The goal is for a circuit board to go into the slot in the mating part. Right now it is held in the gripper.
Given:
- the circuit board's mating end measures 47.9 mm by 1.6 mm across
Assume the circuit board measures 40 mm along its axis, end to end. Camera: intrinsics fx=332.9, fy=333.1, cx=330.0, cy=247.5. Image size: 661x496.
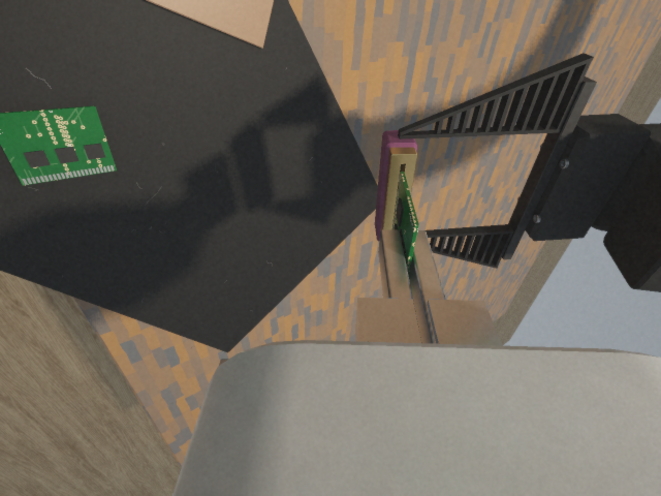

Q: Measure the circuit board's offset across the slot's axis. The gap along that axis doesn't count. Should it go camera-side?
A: No.
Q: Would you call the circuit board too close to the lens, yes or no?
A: Yes
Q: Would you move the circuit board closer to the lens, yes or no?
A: No
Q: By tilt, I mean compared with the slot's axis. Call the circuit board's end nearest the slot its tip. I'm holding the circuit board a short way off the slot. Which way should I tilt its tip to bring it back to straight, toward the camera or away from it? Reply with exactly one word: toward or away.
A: toward
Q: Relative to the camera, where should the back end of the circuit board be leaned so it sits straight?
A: Away from the camera
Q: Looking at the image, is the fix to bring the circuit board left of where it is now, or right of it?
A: The fix is to bring it right.
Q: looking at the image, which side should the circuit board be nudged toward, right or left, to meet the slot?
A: right
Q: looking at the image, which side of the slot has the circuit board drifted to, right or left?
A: left
